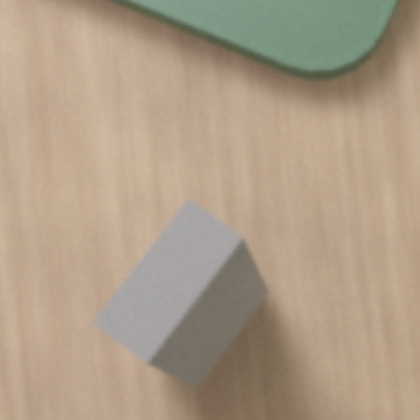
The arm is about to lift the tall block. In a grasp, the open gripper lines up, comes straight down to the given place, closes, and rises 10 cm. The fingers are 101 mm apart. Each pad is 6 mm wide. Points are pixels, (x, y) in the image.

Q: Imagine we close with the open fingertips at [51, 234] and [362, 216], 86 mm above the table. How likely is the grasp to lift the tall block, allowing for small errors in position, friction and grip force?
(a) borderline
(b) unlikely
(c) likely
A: b
